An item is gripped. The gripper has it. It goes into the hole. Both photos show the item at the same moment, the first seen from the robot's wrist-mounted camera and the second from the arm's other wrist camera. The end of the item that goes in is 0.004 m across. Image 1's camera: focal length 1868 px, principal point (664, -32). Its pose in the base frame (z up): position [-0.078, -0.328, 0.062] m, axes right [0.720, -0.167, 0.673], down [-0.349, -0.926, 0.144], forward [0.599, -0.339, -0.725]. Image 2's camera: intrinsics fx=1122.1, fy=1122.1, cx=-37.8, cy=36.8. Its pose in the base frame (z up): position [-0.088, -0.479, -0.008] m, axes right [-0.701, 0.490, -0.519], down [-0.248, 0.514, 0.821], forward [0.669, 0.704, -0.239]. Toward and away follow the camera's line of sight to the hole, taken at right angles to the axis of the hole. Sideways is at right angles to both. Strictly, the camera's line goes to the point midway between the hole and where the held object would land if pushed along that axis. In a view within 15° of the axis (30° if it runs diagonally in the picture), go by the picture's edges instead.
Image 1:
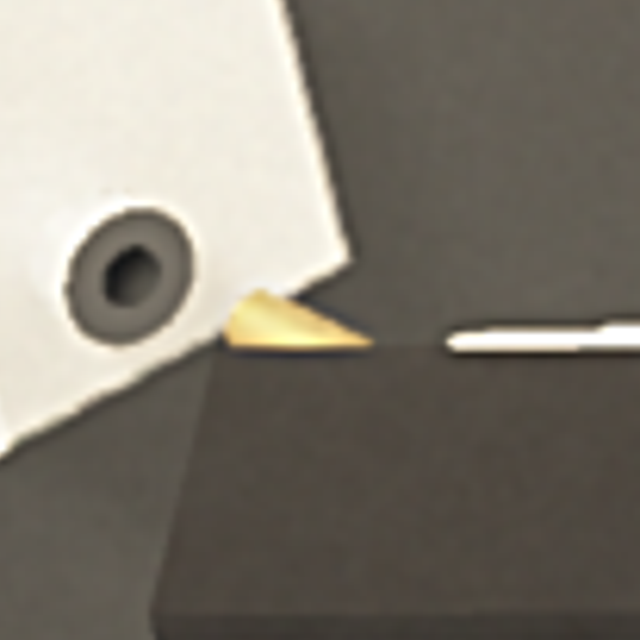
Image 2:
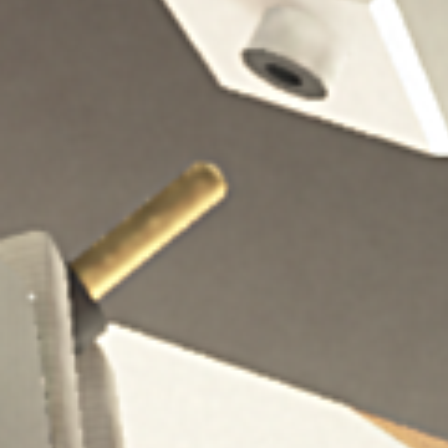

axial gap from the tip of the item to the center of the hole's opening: 12.2 mm
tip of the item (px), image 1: (243, 315)
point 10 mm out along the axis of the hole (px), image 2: (237, 159)
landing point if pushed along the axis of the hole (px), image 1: (150, 263)

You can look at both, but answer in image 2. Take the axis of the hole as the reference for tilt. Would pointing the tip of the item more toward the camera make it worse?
No
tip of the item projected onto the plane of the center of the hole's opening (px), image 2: (271, 71)
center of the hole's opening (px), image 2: (283, 74)

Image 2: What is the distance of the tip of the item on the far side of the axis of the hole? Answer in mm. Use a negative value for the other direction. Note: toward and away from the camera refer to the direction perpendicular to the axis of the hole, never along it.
0.9

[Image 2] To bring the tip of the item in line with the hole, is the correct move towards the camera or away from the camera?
towards
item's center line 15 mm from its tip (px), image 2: (97, 268)

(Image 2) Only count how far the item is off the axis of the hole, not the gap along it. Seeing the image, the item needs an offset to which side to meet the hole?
The right

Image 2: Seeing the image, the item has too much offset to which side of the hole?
The left
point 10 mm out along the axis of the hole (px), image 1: (206, 319)
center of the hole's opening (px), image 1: (131, 276)

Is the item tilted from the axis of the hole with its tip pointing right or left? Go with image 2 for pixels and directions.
right

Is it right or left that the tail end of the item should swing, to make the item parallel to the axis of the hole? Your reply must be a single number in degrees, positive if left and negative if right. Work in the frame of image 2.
-21
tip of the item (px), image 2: (214, 174)
